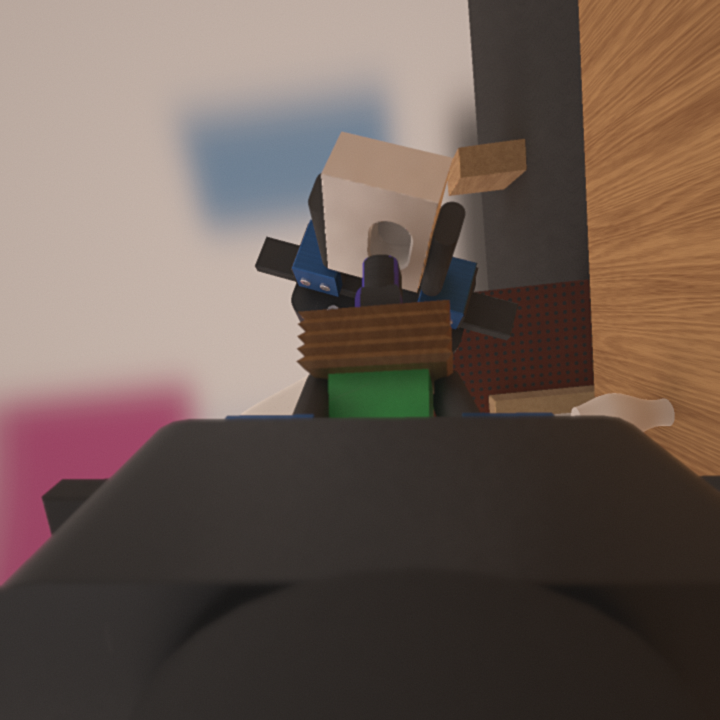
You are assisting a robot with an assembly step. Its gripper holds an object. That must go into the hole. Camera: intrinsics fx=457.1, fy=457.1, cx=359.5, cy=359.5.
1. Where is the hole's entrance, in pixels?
(389, 247)

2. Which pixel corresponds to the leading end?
(382, 268)

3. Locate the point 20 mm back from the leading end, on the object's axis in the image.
(383, 332)

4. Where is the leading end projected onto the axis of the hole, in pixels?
(385, 258)

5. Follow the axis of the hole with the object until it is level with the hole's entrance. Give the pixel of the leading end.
(386, 257)

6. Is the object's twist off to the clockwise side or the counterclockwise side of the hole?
counterclockwise

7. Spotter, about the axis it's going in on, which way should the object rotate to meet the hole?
Clockwise

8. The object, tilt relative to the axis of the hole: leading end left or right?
Left

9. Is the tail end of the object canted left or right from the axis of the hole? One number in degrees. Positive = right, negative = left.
19

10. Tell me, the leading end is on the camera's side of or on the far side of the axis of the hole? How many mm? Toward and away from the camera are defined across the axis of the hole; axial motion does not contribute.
5 mm to the far side

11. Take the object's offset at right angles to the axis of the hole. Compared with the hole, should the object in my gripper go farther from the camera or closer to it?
It should go closer to the camera.

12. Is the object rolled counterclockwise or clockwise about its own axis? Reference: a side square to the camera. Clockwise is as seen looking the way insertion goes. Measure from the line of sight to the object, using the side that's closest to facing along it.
Counterclockwise

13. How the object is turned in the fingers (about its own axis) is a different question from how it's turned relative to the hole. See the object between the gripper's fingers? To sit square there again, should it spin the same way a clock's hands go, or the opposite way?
It should spin the same way as a clock's hands, by 9°.

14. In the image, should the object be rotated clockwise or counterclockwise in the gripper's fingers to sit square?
clockwise

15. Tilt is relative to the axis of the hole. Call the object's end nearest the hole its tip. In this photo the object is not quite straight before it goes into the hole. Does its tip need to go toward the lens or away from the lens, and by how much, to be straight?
Away from the lens, 7°

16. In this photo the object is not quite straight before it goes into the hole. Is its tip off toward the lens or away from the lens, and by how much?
Toward the lens, 7°

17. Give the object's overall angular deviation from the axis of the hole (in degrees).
20
